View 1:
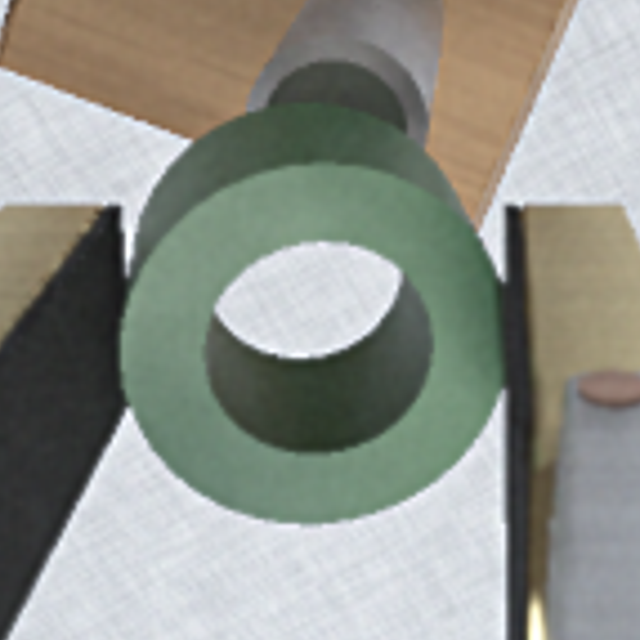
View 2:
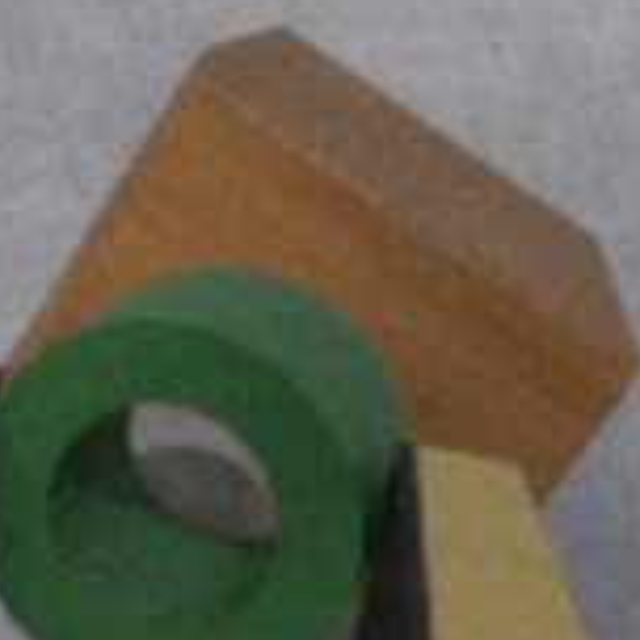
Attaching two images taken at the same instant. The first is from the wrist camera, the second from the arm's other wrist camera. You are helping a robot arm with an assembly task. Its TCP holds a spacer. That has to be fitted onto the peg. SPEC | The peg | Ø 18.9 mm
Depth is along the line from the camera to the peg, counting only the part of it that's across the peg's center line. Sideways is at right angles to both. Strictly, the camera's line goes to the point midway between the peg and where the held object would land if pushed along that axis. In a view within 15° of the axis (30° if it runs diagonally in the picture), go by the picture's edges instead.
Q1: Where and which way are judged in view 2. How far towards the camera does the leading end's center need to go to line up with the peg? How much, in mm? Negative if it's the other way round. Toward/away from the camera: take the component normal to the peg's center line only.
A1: -13.2

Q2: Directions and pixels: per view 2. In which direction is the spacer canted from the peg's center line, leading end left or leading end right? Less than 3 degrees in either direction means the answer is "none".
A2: Right

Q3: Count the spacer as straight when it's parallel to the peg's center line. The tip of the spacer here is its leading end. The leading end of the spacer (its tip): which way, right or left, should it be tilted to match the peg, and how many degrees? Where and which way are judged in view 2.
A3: Left, 10°
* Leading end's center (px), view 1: (304, 265)
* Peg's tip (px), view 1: (334, 131)
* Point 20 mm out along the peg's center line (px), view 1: (312, 191)
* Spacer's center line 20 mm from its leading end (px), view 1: (318, 342)
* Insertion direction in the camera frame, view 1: [0.00, -0.29, 0.96]
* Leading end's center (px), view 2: (230, 440)
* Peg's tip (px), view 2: (181, 539)
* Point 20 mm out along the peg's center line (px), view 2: (156, 628)
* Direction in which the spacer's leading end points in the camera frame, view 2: [0.18, -0.26, 0.95]
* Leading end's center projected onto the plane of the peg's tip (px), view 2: (233, 426)
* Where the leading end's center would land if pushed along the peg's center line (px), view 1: (308, 251)
